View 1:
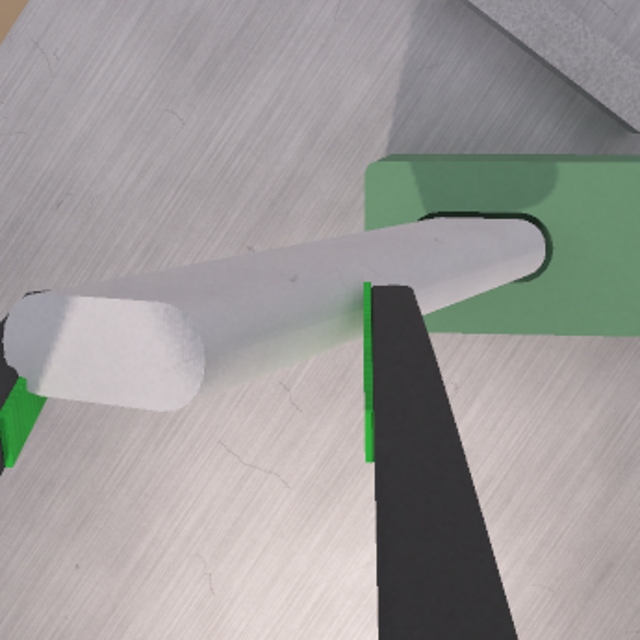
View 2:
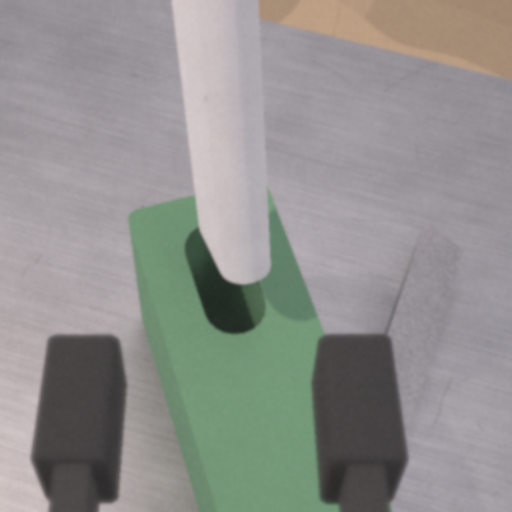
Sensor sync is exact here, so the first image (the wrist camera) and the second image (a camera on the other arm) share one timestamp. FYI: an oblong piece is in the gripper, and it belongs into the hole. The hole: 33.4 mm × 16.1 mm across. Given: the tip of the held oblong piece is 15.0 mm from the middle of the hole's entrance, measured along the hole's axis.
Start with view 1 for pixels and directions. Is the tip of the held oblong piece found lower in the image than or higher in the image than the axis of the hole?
higher
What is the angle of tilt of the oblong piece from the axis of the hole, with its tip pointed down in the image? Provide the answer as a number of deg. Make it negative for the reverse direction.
0
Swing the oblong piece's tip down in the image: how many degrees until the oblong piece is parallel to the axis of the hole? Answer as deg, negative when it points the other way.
0
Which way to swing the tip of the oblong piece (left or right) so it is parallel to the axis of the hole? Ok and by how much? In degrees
22° left
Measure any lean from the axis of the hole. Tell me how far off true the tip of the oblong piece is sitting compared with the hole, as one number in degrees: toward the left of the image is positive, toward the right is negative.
-22°
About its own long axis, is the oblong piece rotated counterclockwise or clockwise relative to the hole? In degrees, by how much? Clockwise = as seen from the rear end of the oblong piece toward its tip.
1° counterclockwise
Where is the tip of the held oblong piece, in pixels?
x=479, y=246
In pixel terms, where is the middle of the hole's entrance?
x=479, y=247
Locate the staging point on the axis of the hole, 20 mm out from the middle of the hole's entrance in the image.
x=480, y=258
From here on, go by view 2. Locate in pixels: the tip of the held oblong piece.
x=233, y=245
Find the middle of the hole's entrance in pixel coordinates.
x=224, y=276
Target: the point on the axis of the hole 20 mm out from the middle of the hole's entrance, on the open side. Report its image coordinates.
x=227, y=237
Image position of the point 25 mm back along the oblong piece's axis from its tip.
x=226, y=157
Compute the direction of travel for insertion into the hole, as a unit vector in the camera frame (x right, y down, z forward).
[-0.01, 0.39, 0.92]
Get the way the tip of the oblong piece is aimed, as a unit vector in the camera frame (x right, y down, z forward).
[0.09, 0.69, 0.72]
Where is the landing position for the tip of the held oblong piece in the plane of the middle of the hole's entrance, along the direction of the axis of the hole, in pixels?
x=231, y=274
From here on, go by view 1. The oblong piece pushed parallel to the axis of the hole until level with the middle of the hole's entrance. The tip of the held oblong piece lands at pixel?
x=478, y=238
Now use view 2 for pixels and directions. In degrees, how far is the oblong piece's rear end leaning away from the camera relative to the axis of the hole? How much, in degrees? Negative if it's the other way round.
20
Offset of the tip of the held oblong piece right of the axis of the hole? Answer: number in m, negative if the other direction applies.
0.0017
